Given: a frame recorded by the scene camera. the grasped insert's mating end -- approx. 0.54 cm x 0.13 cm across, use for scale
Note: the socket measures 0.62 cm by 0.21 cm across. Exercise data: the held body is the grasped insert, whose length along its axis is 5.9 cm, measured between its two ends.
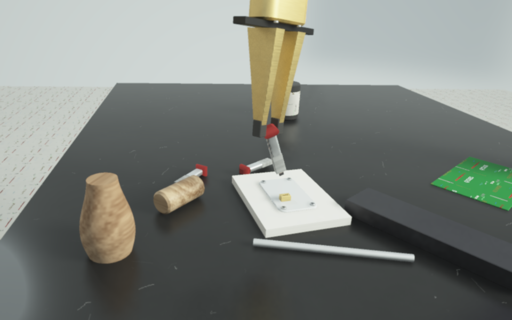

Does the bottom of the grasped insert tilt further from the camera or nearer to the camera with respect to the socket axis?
further
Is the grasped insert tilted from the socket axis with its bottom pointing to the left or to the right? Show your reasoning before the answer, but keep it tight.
Bottom at [281, 175]
50 mm back along its center line: [270, 134]
If it were straight, that would be at [285, 128]
The difference has a component of 14.4 px to the left
At about 1.04 px/mm, that's 14.4 / 1.04 = 13.8 mm
Its tail end leans asin(13.8 / 50) = 16° that way, so its bottom points to the right
Answer: right
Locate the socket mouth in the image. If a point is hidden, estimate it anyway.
[285, 194]
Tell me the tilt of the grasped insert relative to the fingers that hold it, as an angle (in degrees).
27
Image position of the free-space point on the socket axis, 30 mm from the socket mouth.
[287, 168]
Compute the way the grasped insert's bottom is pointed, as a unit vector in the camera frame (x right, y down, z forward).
[0.26, 0.80, 0.54]
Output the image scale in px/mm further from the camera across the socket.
0.4
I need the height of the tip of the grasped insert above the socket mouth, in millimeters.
23.1
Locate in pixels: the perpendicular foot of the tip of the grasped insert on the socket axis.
[286, 174]
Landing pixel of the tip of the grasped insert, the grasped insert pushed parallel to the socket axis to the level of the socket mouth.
[280, 195]
